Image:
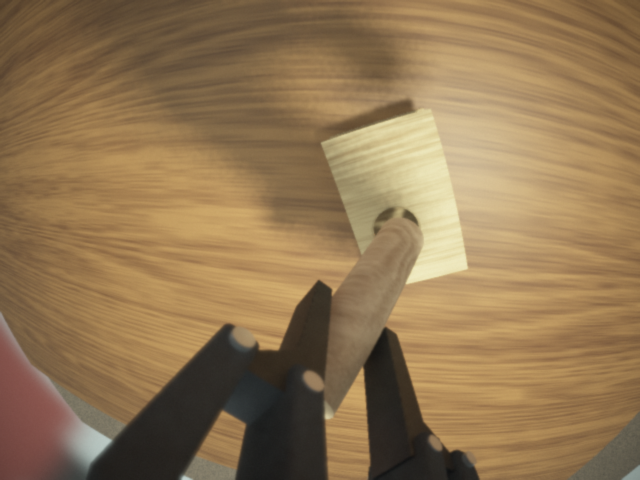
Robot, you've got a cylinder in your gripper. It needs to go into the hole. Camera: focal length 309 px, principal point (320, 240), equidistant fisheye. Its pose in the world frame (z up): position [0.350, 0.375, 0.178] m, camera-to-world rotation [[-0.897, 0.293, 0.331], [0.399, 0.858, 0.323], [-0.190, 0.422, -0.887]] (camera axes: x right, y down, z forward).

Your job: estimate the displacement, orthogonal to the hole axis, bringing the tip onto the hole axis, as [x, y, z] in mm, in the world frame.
[2.6, 0.0, 0.0]
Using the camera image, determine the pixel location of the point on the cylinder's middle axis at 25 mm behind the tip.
(384, 268)
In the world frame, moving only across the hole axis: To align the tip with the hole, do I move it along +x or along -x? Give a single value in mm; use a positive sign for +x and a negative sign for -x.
2.6
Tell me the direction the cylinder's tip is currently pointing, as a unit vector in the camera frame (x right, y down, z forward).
[0.50, -0.53, 0.69]
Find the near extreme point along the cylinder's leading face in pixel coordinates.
(399, 217)
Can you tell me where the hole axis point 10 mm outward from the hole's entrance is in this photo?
(397, 237)
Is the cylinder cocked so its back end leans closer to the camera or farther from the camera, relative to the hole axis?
Farther
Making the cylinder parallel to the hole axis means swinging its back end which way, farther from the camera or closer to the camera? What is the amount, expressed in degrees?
7° closer
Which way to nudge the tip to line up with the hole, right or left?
Left
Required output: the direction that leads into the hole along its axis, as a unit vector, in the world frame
[0.00, 0.00, -1.00]
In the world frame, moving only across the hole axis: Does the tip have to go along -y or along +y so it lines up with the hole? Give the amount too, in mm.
0.0 mm
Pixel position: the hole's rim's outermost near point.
(393, 207)
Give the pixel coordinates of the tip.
(402, 237)
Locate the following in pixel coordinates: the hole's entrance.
(396, 229)
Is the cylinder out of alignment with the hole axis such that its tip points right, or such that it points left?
Right
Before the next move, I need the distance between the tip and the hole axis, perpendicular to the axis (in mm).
2.6
